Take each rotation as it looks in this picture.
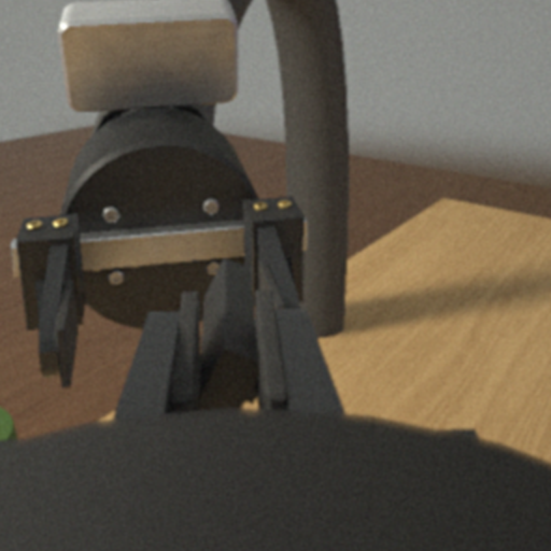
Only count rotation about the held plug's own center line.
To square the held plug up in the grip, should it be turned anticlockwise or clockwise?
Anticlockwise
